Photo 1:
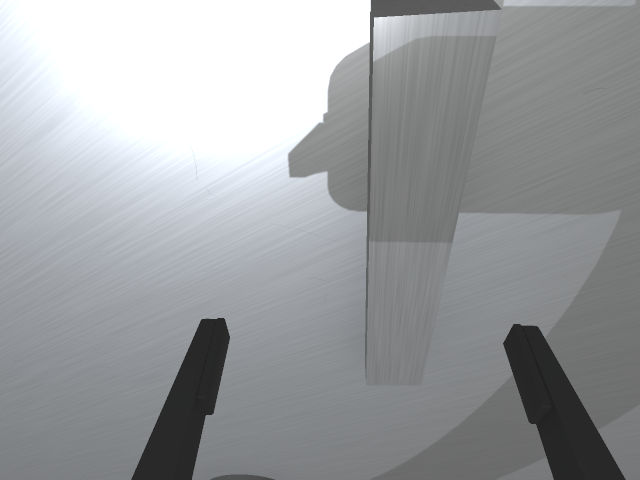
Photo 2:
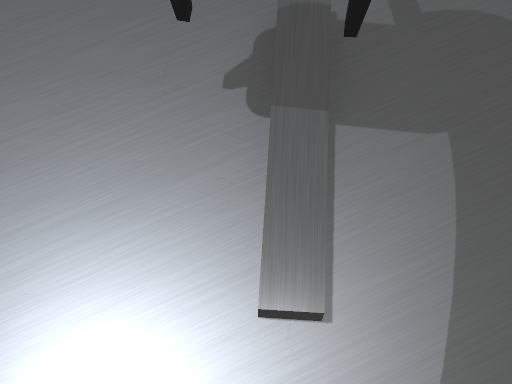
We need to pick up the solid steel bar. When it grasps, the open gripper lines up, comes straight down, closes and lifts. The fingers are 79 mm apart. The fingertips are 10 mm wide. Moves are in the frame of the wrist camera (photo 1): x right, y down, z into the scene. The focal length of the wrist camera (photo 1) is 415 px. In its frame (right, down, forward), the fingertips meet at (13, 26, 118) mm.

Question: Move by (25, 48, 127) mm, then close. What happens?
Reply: It swings in the fingers, since they grip too far from its center of mass.

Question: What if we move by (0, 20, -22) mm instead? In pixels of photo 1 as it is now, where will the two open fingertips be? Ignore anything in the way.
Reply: (207, 431) and (549, 441)

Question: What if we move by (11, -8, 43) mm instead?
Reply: (281, 283) and (486, 286)

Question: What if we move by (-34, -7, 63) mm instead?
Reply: (181, 281) and (362, 284)

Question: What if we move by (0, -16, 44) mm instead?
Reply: (252, 262) and (455, 266)

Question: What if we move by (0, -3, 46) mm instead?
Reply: (253, 295) and (454, 298)

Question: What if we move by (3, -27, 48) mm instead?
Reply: (262, 235) and (460, 238)

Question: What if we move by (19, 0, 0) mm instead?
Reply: (295, 327) and (575, 333)

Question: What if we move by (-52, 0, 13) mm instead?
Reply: (74, 318) and (322, 323)
